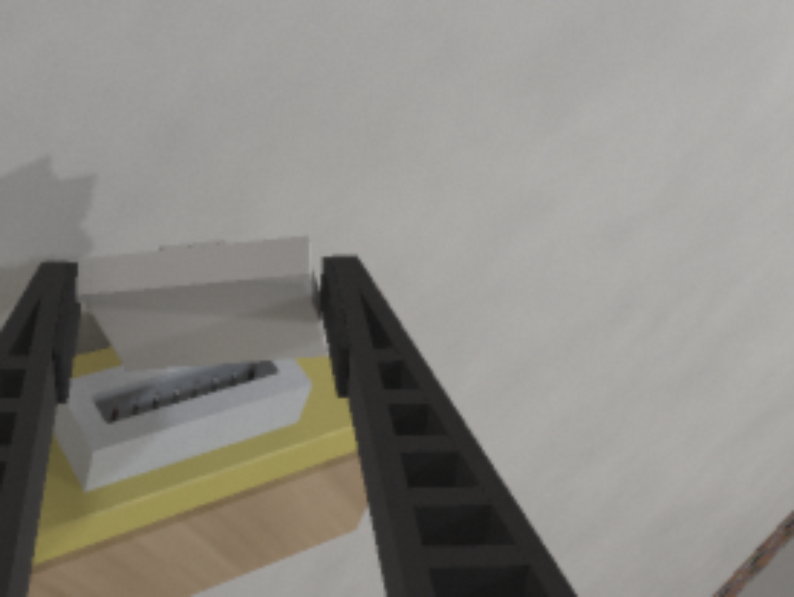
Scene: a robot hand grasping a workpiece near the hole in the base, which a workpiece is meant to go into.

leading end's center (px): (227, 347)
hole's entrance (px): (188, 383)
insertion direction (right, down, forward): [-0.20, 0.76, 0.61]
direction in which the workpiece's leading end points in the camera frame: [0.24, 0.60, 0.77]
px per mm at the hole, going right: 5.4
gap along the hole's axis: 12.8 mm
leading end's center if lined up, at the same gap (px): (202, 335)
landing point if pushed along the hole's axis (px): (212, 395)

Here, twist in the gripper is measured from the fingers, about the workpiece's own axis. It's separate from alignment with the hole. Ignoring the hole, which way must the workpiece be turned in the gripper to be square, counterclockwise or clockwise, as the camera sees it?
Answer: It must be turned counterclockwise in the gripper.

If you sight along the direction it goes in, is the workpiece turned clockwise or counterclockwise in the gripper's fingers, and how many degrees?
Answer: Clockwise, 4.4 degrees

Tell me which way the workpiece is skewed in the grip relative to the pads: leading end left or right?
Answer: right

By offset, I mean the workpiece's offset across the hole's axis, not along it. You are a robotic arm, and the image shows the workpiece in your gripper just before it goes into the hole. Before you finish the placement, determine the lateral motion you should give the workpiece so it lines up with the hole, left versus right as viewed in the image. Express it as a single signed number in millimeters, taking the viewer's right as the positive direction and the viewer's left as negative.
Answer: -4.8 mm

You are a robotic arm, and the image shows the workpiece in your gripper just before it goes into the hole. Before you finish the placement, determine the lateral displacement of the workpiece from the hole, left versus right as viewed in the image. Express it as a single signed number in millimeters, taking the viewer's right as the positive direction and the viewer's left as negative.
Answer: +4.8 mm

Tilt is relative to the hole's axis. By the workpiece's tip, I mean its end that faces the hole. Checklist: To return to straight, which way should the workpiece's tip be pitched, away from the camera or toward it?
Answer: The tip should be pitched 19.3° toward the camera.

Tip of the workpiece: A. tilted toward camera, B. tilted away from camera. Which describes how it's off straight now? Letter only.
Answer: B

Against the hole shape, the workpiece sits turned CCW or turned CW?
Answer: CW

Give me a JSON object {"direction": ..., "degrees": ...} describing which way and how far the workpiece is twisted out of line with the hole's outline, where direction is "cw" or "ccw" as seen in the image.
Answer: {"direction": "cw", "degrees": 32.9}

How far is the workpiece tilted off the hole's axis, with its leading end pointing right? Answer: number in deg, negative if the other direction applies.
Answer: 21.8

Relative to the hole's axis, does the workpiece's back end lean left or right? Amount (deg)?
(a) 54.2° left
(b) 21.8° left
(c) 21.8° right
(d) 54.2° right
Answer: b
